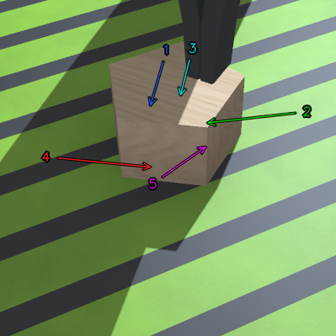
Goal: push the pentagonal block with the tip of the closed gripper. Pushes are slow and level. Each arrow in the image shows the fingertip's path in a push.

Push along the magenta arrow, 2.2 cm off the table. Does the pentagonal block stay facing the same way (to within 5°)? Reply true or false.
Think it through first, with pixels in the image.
The push goes from [162, 177] to [205, 147].
In the image, it goes mostly right.
The center of mass is at [172, 113].
The push's line passes below the center of mass.
Pushing right, below the center of mass, turns it counterclockwise.
Answer: false
